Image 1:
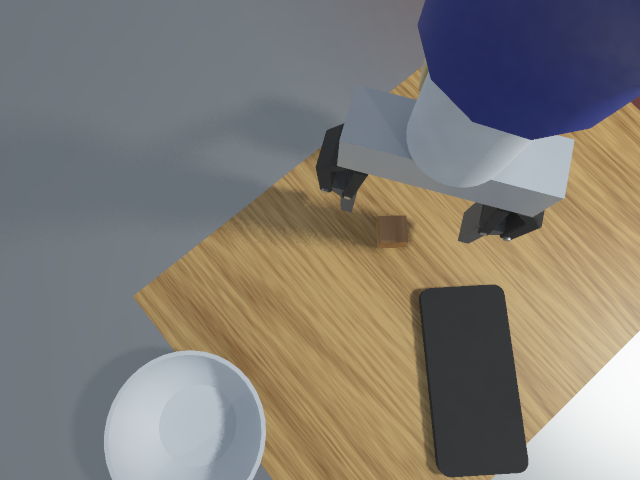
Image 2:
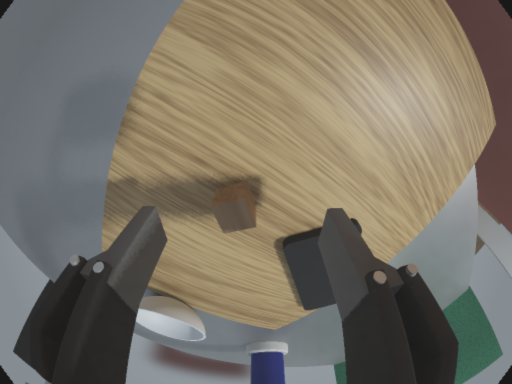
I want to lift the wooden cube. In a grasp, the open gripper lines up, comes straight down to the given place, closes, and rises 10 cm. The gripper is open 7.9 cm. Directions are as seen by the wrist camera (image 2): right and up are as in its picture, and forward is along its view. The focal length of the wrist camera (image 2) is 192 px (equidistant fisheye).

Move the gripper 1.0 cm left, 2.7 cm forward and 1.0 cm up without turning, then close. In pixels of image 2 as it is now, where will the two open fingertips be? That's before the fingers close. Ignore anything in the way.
(167, 201) and (292, 203)

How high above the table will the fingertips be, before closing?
1.3 cm

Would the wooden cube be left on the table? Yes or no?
No
